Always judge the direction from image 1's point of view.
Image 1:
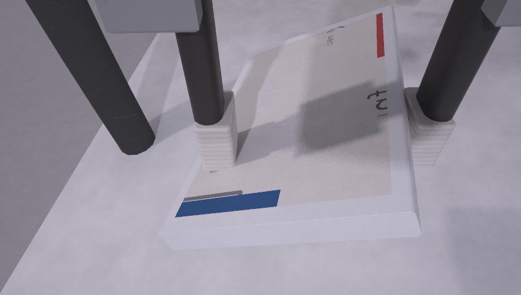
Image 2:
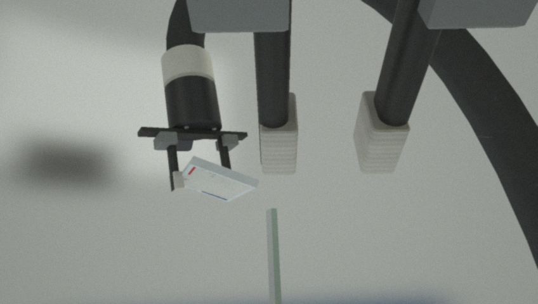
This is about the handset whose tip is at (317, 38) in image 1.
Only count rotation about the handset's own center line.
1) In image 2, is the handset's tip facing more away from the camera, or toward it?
toward
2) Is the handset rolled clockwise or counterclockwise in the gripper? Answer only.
counterclockwise
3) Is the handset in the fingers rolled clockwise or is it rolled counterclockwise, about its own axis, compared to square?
counterclockwise
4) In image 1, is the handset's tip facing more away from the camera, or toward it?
away
